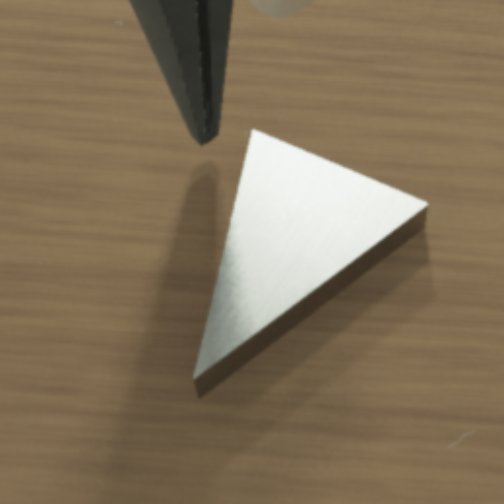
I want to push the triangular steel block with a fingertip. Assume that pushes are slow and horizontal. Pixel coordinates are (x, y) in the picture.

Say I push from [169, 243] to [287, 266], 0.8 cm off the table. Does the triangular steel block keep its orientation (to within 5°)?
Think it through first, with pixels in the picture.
In the picture, it goes mostly right.
The center of mass is at [295, 242].
The push's line passes below the center of mass.
Pushing right, below the center of mass, turns it counterclockwise.
Answer: No
